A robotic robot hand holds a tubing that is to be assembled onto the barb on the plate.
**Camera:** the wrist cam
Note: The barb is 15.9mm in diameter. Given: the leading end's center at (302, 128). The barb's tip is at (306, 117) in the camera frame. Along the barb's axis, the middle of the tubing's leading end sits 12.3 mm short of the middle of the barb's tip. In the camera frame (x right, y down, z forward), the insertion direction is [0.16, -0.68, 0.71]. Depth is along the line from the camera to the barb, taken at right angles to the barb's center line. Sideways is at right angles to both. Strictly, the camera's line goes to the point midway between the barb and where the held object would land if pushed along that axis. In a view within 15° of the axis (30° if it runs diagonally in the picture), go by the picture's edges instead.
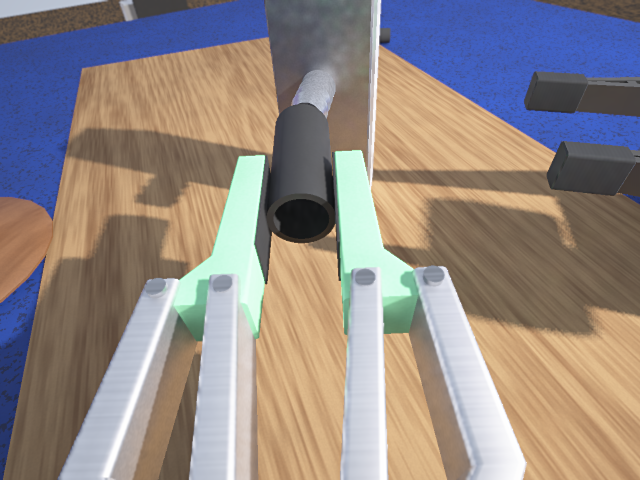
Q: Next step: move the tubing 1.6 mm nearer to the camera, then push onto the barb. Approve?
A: Not yet. That move goes the wrong way. Tilt the tubing's tail end 11 degrees to the left, pivoting on its leading end. Shift the tubing 1.6 mm further from the camera. Then guide it straight on.
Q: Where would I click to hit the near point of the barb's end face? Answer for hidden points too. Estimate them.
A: (311, 103)
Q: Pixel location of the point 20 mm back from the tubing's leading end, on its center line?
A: (301, 159)
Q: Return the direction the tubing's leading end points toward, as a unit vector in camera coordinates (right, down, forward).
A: [-0.03, -0.73, 0.69]
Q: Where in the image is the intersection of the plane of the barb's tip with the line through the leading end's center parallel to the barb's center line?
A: (308, 113)
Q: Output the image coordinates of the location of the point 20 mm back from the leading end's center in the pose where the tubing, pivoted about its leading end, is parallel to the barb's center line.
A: (290, 156)
